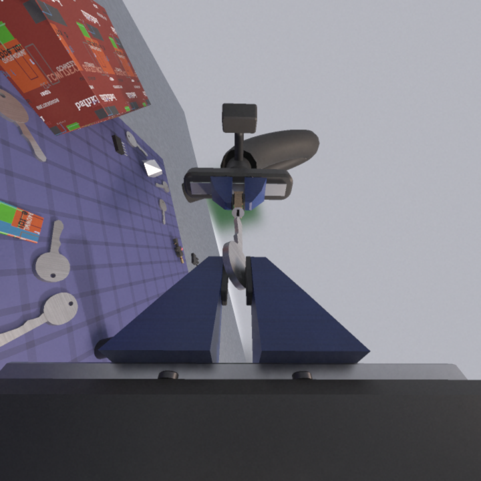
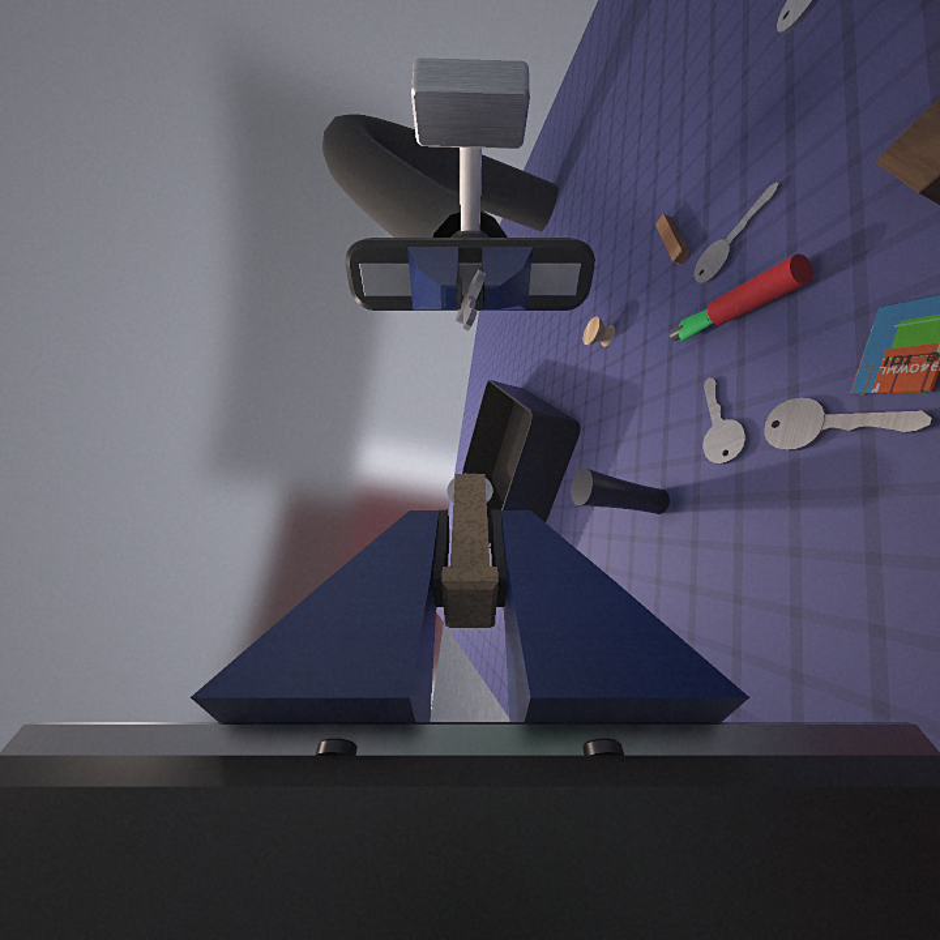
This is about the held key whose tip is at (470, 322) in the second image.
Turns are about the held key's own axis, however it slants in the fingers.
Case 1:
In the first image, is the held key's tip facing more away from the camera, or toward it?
away

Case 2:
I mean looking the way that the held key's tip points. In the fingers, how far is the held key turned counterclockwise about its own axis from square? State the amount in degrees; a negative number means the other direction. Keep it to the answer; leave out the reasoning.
28
